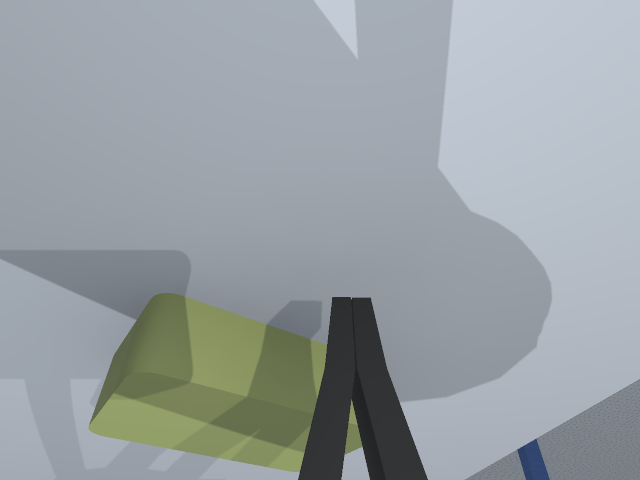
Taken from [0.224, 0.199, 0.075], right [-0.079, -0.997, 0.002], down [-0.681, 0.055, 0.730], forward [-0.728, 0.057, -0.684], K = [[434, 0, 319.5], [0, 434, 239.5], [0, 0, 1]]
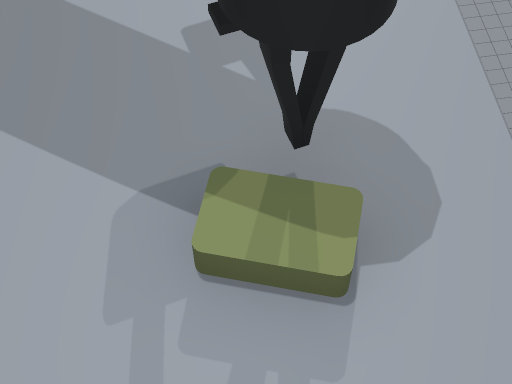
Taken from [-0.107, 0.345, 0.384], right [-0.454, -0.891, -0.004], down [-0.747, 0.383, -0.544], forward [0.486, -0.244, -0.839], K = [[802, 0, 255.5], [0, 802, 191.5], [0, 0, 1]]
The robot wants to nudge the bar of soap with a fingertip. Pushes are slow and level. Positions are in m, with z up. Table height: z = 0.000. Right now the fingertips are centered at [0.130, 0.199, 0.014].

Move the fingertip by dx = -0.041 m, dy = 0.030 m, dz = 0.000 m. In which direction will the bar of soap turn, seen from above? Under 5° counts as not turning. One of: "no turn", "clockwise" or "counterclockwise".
no turn

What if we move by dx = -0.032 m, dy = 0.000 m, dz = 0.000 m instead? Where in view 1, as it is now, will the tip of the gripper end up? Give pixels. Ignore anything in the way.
[352, 371]

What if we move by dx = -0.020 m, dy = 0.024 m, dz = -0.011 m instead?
[272, 322]

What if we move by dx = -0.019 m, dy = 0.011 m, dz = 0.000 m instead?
[312, 352]

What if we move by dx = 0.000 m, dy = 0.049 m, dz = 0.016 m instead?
[144, 381]
